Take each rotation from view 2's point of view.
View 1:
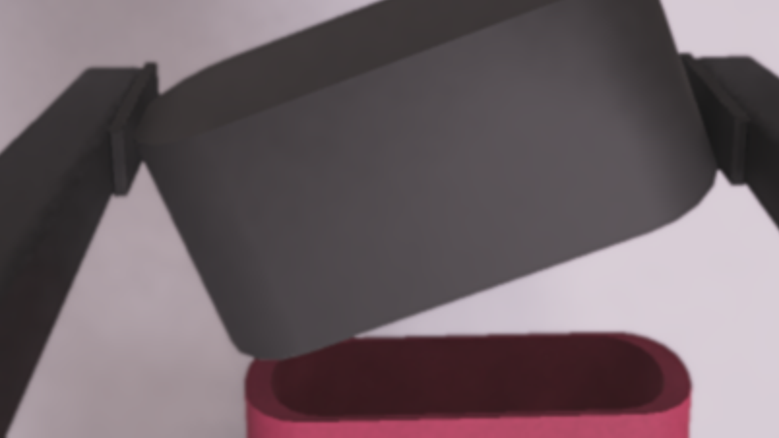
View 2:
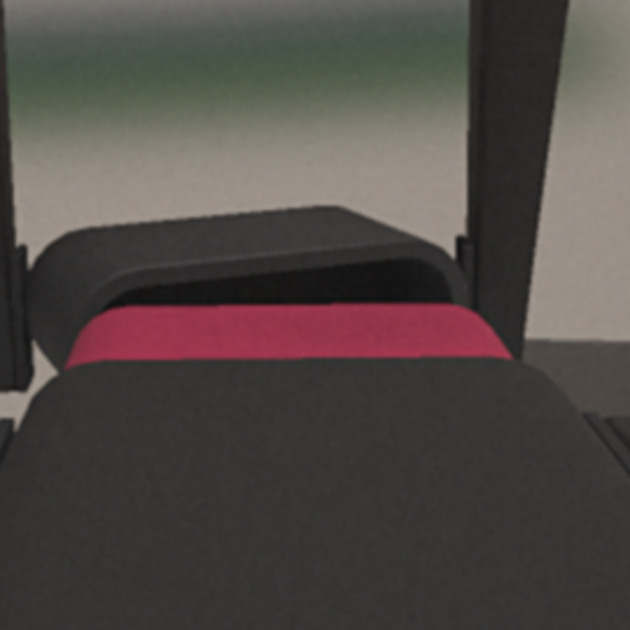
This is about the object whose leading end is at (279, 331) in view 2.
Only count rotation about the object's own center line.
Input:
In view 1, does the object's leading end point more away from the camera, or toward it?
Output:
Away
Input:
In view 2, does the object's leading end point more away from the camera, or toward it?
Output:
Toward
